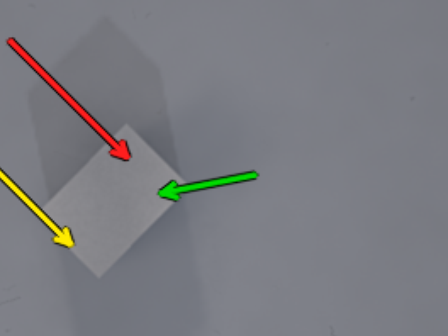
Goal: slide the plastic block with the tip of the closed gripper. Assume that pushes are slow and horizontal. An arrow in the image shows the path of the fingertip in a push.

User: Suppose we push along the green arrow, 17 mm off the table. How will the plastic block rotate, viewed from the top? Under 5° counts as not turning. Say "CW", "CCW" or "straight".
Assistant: straight
